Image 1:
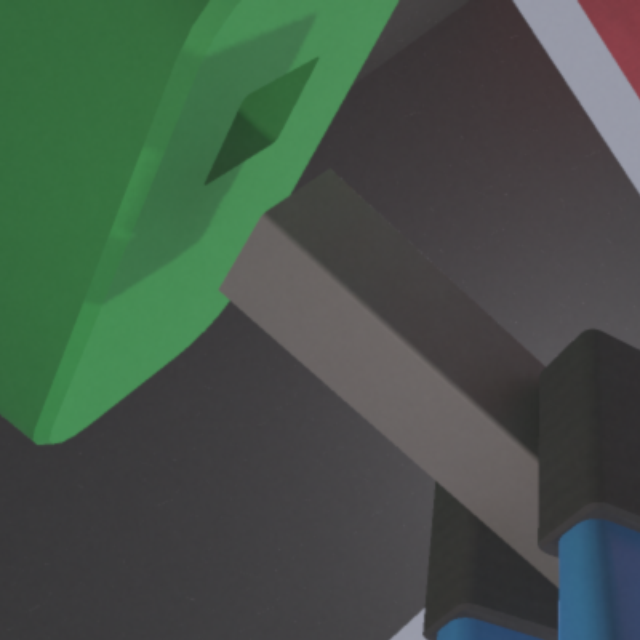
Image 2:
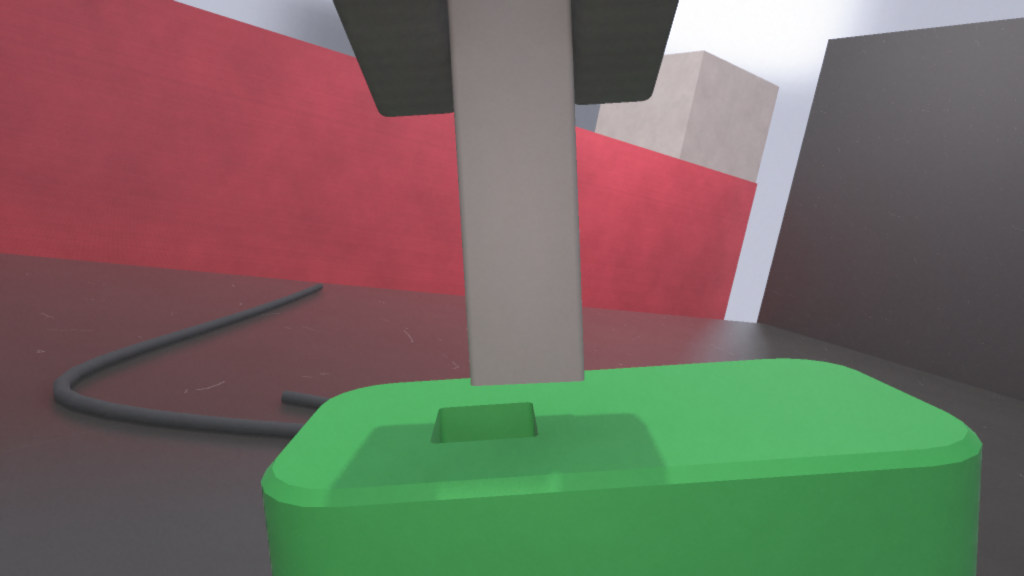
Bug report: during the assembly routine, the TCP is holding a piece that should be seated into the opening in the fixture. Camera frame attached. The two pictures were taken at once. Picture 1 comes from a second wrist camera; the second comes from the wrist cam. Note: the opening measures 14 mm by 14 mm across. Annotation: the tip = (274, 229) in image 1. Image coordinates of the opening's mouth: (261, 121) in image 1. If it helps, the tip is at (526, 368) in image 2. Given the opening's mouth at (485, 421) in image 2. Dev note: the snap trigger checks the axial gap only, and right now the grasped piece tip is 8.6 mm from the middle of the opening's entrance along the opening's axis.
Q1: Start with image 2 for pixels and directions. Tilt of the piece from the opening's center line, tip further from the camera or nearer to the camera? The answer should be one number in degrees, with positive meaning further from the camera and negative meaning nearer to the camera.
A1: 0
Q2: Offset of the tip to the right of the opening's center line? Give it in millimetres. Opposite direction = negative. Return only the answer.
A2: 6.0
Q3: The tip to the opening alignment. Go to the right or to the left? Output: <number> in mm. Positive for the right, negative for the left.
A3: -6.0
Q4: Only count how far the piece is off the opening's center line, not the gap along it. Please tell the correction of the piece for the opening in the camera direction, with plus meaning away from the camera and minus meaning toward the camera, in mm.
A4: +5.3 mm
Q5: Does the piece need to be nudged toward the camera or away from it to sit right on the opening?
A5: Away from it
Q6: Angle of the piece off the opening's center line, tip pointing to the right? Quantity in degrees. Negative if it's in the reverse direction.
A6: 0
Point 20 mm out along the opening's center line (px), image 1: (399, 245)
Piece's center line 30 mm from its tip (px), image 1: (473, 408)
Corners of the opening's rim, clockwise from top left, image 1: (244, 96), (321, 54), (276, 141), (202, 187)
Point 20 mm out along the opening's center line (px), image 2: (475, 278)
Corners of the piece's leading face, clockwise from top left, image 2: (477, 357), (575, 353), (585, 381), (470, 386)
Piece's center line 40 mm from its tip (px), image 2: (511, 43)
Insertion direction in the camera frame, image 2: [0.06, 0.99, 0.14]
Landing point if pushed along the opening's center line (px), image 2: (530, 432)
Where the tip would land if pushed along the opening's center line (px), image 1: (214, 175)
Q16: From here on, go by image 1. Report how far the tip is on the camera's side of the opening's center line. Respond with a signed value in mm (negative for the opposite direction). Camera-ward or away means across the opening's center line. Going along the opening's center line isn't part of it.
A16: -0.3
